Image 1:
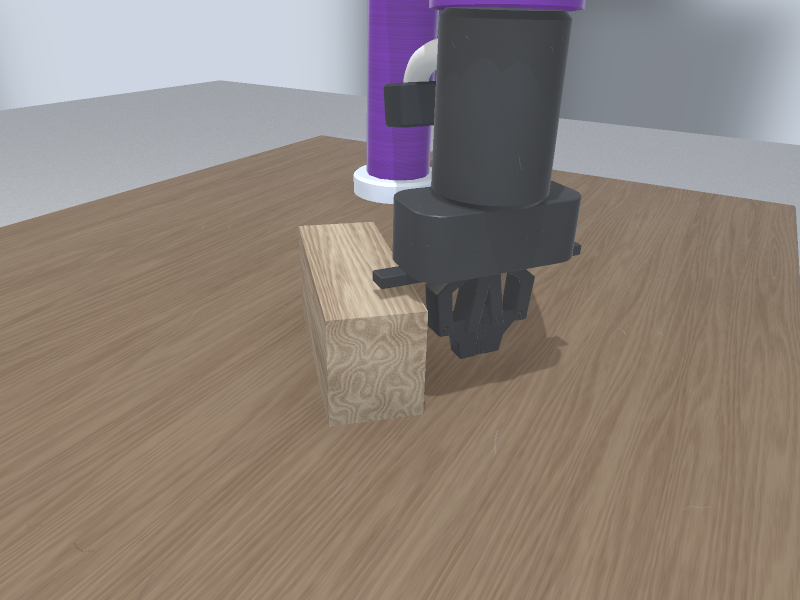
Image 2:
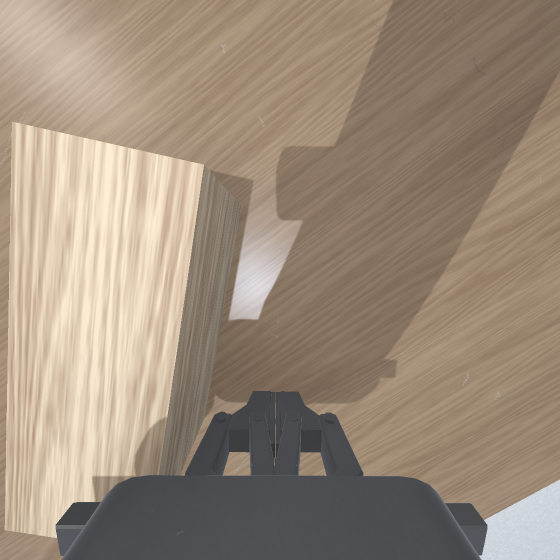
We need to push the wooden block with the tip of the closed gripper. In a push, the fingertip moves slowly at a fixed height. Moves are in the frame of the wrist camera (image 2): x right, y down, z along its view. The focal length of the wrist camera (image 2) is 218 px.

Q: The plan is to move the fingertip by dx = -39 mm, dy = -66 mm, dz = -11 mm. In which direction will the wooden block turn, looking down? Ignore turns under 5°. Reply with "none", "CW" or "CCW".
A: CCW
